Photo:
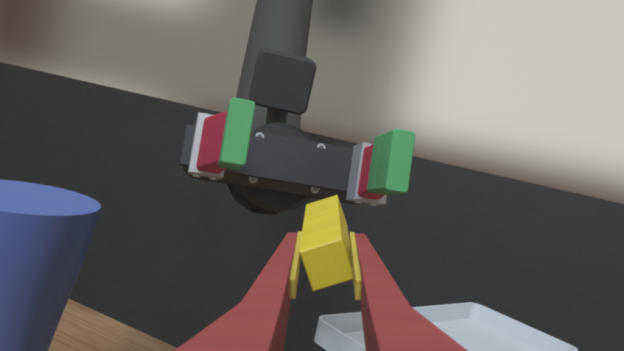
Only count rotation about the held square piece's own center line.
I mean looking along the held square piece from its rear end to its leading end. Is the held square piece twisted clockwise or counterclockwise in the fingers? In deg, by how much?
Counterclockwise, 19°
